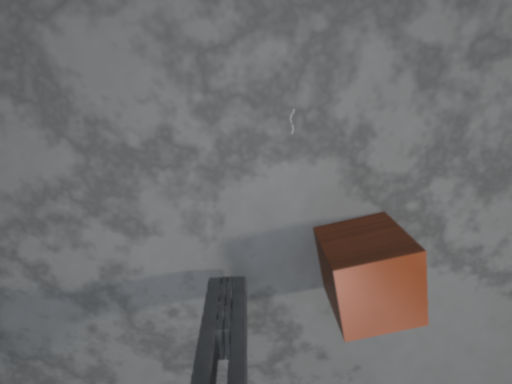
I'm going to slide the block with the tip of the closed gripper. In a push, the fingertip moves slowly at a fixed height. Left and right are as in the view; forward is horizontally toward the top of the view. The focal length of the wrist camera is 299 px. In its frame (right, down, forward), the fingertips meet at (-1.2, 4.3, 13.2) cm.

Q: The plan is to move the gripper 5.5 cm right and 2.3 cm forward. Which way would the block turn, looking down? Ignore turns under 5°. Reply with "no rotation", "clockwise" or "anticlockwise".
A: clockwise

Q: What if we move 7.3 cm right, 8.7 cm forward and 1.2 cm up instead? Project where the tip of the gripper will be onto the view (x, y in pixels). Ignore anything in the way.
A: (455, 78)

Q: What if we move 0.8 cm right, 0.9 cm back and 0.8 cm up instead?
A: (247, 316)
